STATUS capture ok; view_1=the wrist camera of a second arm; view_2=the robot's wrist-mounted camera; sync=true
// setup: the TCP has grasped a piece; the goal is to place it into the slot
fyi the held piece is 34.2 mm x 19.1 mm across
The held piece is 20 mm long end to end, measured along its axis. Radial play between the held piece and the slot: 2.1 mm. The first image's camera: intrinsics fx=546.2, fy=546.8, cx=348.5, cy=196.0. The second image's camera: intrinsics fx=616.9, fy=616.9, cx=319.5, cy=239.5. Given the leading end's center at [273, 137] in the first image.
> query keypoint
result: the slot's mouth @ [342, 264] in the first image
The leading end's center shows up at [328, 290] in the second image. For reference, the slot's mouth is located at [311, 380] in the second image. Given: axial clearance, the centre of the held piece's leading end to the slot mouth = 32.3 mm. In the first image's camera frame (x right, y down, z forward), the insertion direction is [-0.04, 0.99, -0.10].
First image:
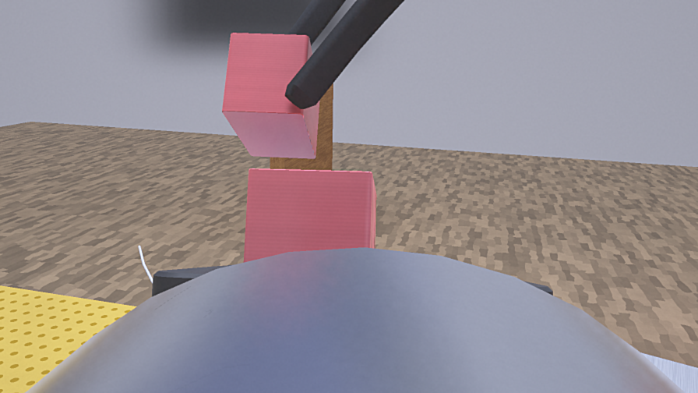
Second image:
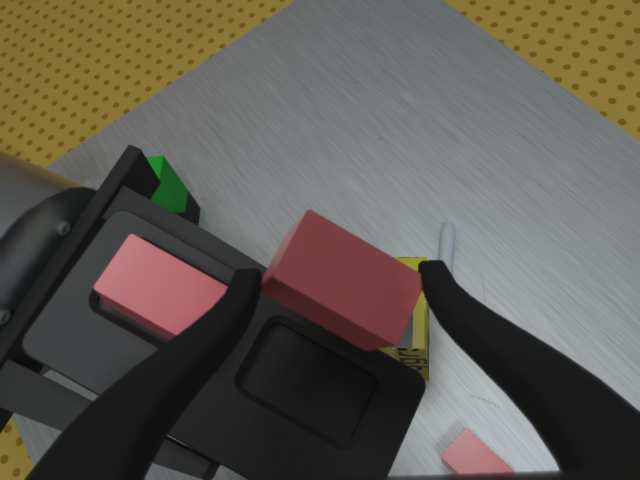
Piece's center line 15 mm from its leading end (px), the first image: [278, 84]
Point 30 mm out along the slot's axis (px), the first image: [346, 154]
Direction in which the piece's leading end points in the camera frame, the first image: [-0.05, 0.97, -0.23]
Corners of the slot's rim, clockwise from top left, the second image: [274, 317], [382, 377], [349, 447], [237, 384]
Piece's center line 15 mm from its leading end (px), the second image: [345, 280]
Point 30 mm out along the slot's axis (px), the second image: [328, 370]
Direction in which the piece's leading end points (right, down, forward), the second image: [-0.27, 0.23, 0.93]
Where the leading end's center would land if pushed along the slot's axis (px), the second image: [310, 313]
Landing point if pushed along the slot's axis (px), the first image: [267, 262]
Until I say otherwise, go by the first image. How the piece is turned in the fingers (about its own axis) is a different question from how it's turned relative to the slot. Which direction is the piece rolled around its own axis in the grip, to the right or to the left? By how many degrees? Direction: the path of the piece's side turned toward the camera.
29° left
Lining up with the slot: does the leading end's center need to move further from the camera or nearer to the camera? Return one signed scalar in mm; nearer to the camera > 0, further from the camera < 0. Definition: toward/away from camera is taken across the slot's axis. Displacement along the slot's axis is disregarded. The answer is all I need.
-7.2
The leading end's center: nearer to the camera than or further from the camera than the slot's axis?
Nearer
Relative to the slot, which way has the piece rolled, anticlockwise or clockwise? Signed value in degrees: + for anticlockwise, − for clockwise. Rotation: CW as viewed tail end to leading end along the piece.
2
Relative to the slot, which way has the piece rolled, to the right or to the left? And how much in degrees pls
2° right
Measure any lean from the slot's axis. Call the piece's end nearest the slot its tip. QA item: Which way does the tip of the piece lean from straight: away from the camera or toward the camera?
The tip leans 8° toward the camera.
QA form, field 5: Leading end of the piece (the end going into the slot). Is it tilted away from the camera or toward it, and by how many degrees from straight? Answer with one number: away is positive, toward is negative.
-8°
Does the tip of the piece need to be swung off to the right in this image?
Yes.
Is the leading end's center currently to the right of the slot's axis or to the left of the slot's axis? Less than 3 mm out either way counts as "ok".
Left
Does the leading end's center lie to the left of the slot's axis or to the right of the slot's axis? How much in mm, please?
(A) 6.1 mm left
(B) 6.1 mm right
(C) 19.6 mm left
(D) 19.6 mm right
C
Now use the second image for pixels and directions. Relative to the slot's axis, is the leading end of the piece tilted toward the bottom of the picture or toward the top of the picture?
Up
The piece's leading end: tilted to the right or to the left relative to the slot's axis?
Left
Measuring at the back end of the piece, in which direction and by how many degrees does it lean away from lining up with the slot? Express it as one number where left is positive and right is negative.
-7°
